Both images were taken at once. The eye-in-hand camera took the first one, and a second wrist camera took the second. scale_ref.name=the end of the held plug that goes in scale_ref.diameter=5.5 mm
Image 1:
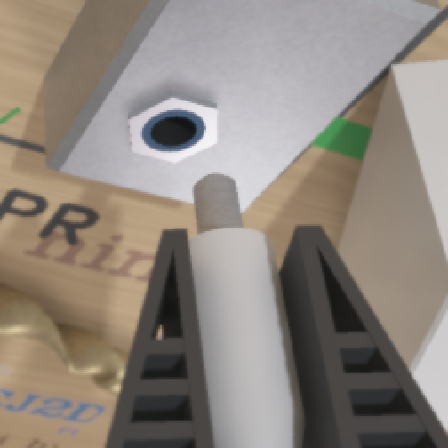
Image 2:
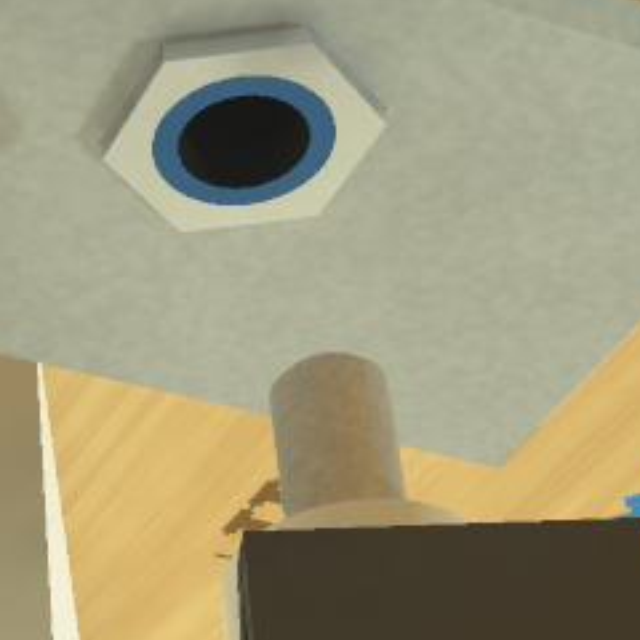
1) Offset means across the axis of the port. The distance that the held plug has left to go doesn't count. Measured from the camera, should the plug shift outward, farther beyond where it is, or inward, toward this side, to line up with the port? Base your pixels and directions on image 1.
Outward
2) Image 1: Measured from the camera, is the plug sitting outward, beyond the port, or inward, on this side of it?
Inward
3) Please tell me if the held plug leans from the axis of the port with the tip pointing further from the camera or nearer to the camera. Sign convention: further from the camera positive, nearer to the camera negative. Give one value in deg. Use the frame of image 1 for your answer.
0
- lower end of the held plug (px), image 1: [213, 182]
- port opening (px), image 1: [173, 131]
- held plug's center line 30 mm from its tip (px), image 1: [244, 401]
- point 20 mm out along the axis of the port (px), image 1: [187, 255]
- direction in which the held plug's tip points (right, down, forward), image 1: [-0.02, -0.86, 0.52]
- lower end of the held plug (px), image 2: [326, 377]
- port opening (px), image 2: [243, 142]
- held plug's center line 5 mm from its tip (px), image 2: [339, 465]
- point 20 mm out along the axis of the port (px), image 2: [284, 487]
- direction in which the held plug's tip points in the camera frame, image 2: [-0.03, -0.86, 0.51]
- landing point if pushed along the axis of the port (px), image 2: [302, 194]
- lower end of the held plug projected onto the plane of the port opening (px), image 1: [204, 114]
